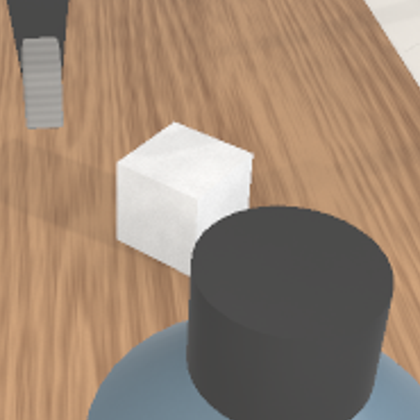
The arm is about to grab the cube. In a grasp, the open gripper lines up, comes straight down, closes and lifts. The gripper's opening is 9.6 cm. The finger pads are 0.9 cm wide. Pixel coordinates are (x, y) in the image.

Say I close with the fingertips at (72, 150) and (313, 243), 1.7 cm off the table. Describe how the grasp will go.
It's held firmly, and lifts cleanly.
